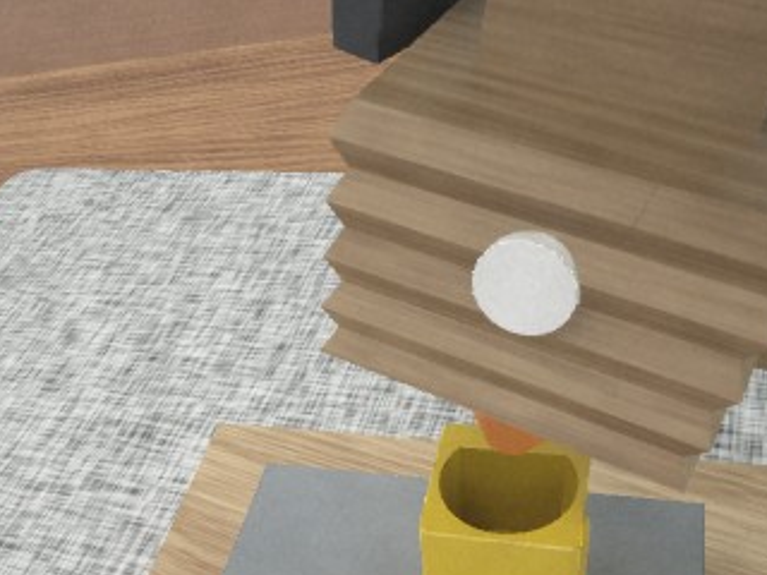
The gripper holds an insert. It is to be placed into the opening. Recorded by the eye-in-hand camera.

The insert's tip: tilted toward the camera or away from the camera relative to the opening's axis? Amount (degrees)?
away, 1°
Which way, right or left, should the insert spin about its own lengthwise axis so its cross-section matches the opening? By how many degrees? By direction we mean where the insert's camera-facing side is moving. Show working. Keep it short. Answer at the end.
Across its tip, its midline runs from [485, 425] to [534, 444]
Matched to the opening, that would run from [483, 429] to [536, 440]
So it's rolled about 14° left
Answer: right, 14°
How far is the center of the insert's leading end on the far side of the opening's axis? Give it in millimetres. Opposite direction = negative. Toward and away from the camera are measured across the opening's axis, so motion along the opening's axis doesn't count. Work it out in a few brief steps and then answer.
Tip at [509, 435], opening at [507, 480]
Gap along the axis ≈ 10.1 mm
Pushed straight in, it lands at [508, 473]
Its miss has a component of 7.9 px away from the camera
Scale that way ≈ 4.03 px/mm
Offset = 7.9 / 4.03 = 2.0 mm
Answer: 2.0
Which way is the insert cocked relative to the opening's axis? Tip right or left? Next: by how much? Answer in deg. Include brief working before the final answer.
Tip at [509, 435]
50 mm back along its center line: [595, 168]
If it were straight, that would be at [518, 165]
The difference has a component of 77.2 px right
At about 8.18 px/mm, that's 77.2 / 8.18 = 9.4 mm
Its upper end leans asin(9.4 / 50) = 11° that way, so its tip points left
Answer: left, 11°
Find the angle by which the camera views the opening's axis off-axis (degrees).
41°
